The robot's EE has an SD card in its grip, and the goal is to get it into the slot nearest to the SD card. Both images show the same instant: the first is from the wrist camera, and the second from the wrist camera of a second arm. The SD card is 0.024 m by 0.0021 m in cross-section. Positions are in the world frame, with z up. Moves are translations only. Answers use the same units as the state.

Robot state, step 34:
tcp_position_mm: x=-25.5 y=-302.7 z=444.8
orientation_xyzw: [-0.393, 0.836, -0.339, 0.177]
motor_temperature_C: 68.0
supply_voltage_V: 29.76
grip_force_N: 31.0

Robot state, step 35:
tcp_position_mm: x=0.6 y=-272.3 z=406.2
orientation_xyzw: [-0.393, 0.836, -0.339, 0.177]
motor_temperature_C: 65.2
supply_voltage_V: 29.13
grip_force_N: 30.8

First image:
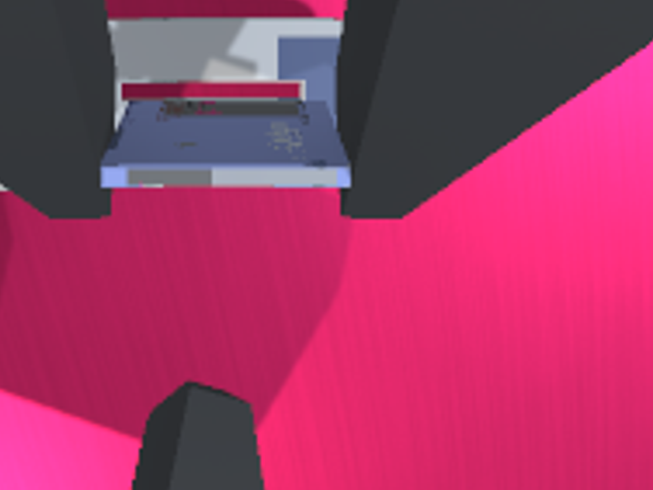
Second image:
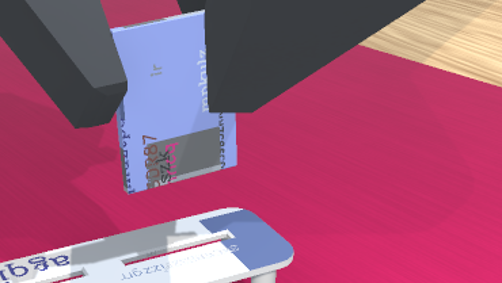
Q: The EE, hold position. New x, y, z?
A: x=0.6 y=-272.3 z=406.2
